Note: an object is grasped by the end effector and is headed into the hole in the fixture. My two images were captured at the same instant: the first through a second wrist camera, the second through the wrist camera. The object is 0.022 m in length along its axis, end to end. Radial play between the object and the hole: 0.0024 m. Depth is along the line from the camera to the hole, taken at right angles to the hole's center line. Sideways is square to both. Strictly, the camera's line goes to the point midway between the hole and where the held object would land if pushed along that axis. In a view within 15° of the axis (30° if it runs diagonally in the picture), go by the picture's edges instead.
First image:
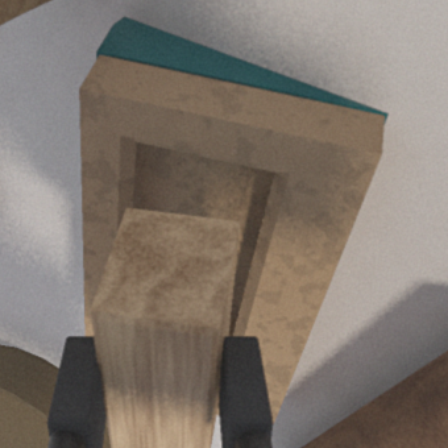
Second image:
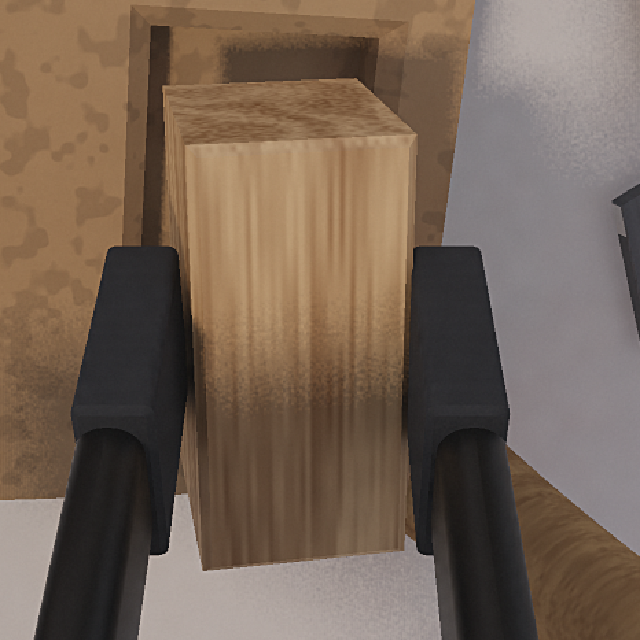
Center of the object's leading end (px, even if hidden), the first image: (182, 295)
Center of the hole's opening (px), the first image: (187, 262)
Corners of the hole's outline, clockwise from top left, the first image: (133, 149), (273, 180), (229, 348), (124, 323)
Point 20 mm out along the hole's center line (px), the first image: (160, 350)
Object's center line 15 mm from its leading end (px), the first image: (164, 367)
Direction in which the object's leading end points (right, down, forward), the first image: [0.18, -0.79, 0.58]
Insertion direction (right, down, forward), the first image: [0.22, -0.77, 0.59]
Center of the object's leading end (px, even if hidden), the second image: (263, 271)
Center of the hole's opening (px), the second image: (255, 243)
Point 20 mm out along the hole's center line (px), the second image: (300, 324)
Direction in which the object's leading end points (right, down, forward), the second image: [-0.18, -0.38, 0.91]
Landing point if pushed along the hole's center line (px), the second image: (247, 243)
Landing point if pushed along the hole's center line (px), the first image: (192, 263)

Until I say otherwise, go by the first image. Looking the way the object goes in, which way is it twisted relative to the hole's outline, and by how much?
Counterclockwise, 5°

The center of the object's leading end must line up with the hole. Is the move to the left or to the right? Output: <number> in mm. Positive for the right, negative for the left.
-0.7

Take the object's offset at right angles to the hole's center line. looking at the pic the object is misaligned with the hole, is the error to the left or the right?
to the right

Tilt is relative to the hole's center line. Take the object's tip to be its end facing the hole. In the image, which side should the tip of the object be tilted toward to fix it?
Right

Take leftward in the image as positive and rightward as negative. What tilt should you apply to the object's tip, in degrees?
-2°
